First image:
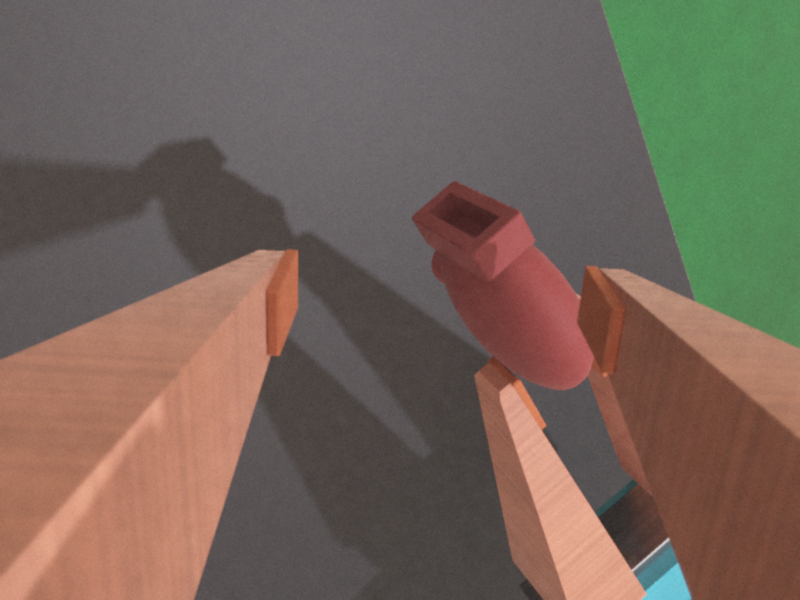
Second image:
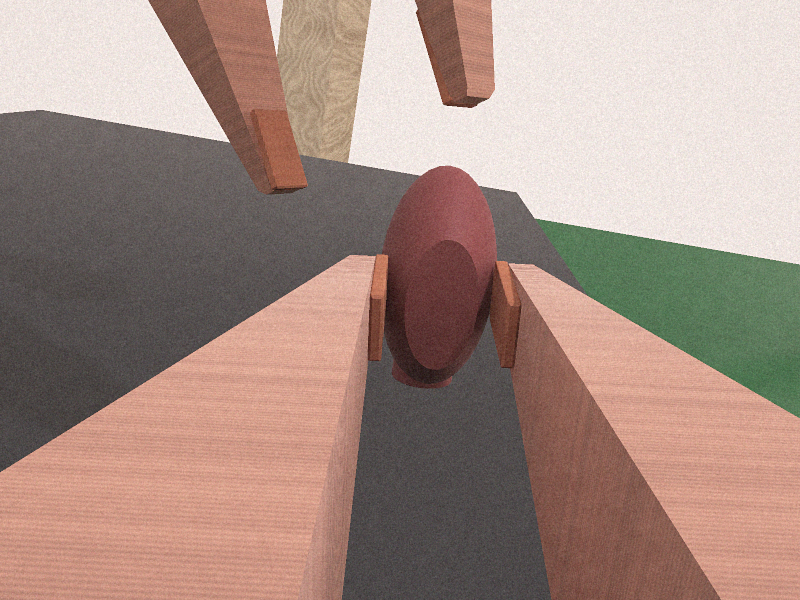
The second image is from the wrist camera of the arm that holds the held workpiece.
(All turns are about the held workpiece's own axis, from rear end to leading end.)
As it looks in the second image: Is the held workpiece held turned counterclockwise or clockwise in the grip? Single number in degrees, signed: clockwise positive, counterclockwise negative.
3
